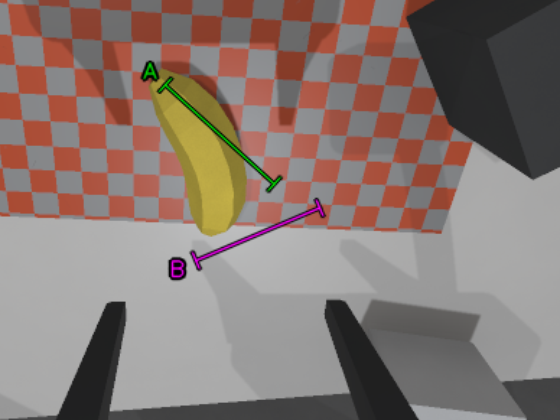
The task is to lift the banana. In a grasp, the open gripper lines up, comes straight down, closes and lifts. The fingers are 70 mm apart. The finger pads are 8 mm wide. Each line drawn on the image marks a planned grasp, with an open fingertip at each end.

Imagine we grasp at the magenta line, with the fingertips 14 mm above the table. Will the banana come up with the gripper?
No
